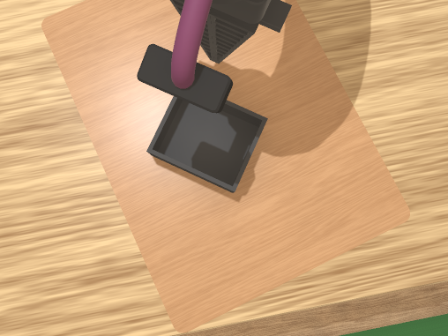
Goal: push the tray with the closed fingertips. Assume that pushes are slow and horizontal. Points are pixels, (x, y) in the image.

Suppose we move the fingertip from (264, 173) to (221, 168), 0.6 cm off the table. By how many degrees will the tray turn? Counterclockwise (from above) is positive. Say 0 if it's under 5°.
-13

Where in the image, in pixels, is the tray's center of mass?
(207, 138)

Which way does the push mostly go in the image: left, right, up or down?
left
